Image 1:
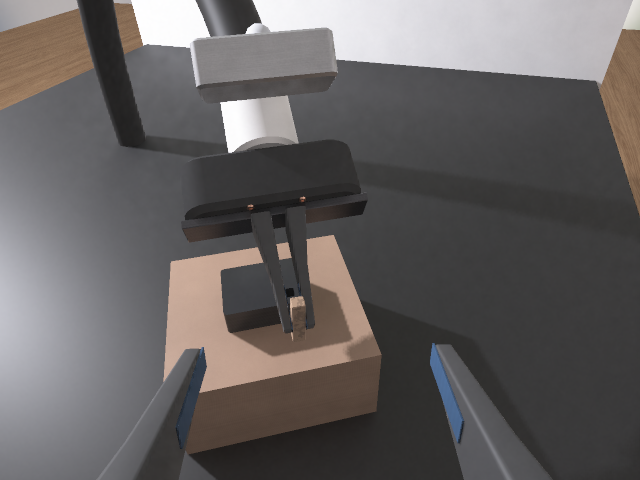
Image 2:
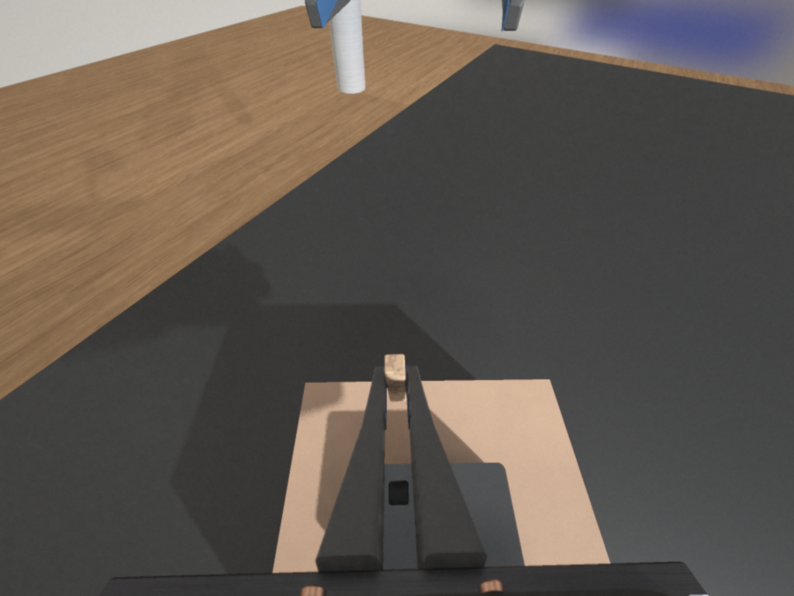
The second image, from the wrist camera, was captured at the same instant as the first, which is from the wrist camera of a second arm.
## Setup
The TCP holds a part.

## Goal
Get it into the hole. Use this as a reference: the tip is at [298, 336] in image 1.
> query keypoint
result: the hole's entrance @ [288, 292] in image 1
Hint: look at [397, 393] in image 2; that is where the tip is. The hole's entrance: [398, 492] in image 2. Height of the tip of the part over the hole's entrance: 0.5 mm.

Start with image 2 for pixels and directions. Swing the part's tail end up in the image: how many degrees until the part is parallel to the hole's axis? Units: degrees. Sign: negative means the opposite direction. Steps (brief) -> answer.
Tip at [397, 393]
30 mm back along its center line: [395, 367]
If it were straight, that would be at [398, 371]
The difference has a component of 4.1 px up in the image
At about 2.35 px/mm, that's 4.1 / 2.35 = 1.7 mm
Its tail end leans asin(1.7 / 30) = 3° that way, so its tip points down in the image
So: -3
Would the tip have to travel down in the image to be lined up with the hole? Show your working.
Tip at [397, 393], hole at [398, 492]
Gap along the axis ≈ 0.5 mm
Pushed straight in, it lands at [397, 393]
Its miss has a component of 98.1 px up in the image
Scale that way ≈ 2.42 px/mm
Offset = 98.1 / 2.42 = 40.5 mm
So: Yes
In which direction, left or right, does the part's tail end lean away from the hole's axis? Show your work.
Tip at [397, 393]
30 mm back along its center line: [395, 367]
If it were straight, that would be at [398, 371]
The difference has a component of 3.3 px left
At about 2.43 px/mm, that's 3.3 / 2.43 = 1.4 mm
Its tail end leans asin(1.4 / 30) = 3° that way, so its tip points right
So: Left
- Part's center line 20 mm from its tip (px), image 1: [297, 317]
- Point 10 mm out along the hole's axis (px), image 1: [287, 282]
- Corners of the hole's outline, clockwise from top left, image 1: [281, 289], [293, 287], [295, 295], [283, 298]
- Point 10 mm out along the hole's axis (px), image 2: [398, 492]
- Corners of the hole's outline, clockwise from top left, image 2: [388, 480], [408, 480], [409, 505], [388, 505]
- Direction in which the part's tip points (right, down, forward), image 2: [0.04, 0.62, 0.78]
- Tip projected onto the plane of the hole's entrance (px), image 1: [298, 337]
